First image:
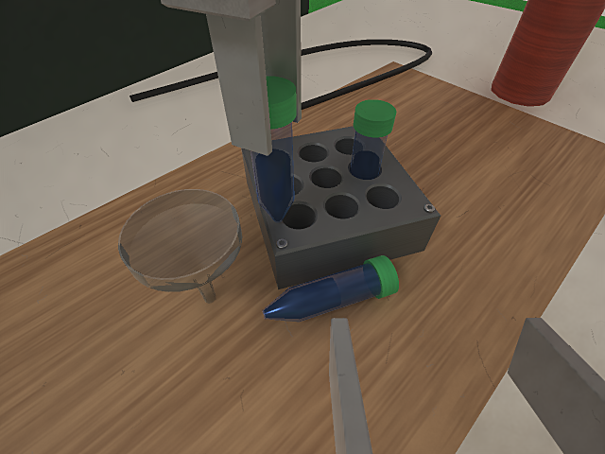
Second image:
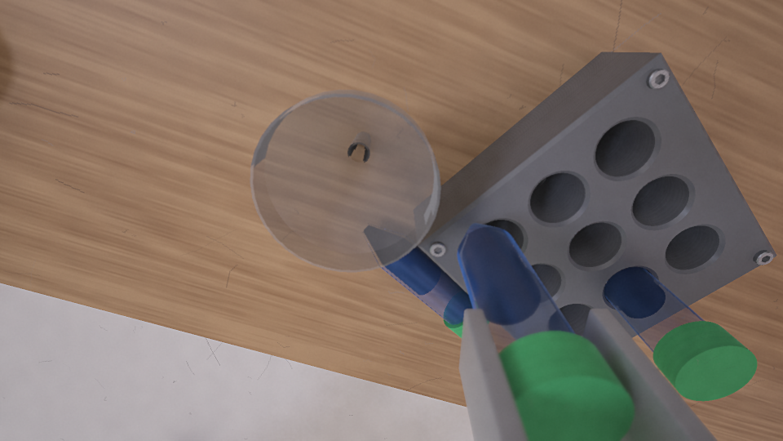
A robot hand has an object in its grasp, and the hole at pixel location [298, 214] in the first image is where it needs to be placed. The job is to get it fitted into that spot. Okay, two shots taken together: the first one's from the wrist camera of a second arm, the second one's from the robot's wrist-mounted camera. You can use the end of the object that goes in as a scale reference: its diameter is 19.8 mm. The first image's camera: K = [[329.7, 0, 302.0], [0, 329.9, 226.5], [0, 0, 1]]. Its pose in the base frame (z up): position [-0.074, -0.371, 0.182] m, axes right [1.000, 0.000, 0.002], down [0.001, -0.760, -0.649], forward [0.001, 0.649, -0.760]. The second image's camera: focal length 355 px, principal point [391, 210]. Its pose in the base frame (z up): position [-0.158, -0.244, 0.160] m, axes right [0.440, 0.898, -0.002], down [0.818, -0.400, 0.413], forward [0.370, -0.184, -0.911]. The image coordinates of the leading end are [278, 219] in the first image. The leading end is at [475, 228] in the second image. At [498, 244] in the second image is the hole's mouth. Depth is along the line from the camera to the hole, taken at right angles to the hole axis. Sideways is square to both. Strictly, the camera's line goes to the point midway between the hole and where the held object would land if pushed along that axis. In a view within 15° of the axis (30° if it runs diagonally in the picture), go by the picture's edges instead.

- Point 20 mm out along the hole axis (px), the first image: [298, 190]
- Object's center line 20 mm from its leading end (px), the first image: [275, 194]
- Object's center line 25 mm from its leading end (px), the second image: [492, 264]
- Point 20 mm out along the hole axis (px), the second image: [514, 273]
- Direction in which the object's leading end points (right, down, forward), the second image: [0.00, -0.41, 0.91]
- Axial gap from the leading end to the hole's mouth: 2.2 mm
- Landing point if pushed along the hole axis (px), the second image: [474, 226]
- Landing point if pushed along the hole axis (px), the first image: [278, 222]
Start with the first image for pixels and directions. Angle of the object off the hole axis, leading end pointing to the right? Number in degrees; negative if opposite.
0.3
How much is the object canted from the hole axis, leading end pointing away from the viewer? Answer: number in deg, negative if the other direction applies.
-0.2
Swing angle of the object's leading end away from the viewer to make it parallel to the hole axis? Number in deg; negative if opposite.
0.2
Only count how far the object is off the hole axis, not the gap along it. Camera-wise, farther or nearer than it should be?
Nearer
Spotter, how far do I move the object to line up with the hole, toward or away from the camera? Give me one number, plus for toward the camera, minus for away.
-5.1 mm
